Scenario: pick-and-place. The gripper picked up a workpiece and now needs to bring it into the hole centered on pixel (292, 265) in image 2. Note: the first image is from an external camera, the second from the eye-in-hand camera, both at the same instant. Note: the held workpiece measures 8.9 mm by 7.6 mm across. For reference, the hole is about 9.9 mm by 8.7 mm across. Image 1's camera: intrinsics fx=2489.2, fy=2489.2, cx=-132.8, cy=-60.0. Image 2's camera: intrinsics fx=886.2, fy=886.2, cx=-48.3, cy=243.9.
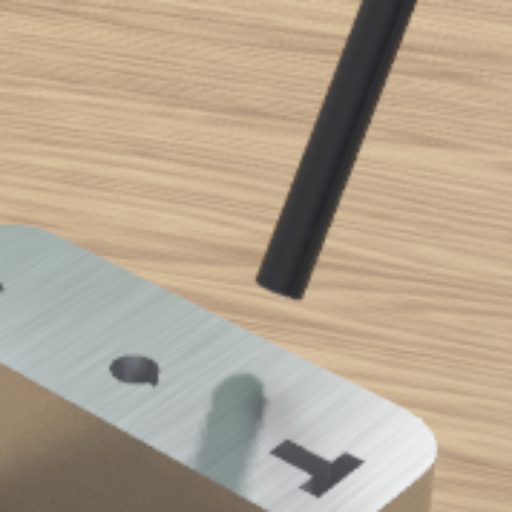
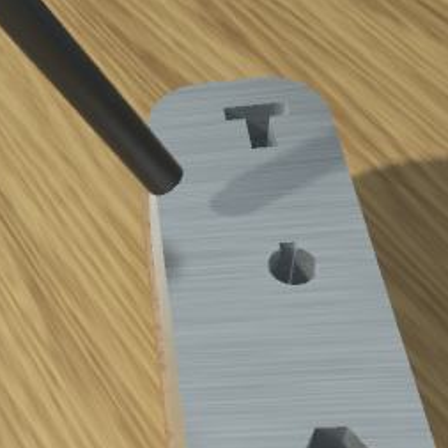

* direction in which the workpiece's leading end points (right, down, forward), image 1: [-0.34, 0.94, 0.10]
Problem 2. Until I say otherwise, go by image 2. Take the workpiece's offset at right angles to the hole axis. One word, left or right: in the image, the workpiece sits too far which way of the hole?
left
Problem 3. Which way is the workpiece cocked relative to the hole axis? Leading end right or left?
right
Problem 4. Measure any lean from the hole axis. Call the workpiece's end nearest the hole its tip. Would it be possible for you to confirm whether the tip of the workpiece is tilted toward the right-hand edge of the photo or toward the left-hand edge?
It is tilted toward the right-hand edge.
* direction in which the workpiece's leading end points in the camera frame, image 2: [0.63, 0.53, 0.57]
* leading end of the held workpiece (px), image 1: (274, 289)
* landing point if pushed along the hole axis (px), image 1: (271, 347)
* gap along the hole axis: 12 mm
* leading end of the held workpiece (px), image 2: (165, 179)
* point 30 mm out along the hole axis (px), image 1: (139, 224)
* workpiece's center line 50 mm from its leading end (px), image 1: (377, 22)
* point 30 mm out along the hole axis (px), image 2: (312, 152)
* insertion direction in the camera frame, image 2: [0.19, 0.62, 0.76]
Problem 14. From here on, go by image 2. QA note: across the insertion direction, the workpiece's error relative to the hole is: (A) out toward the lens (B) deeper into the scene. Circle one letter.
B
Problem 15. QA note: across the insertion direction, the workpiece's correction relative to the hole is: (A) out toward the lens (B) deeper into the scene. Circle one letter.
A
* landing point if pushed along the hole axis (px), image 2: (166, 221)
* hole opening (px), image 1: (134, 369)
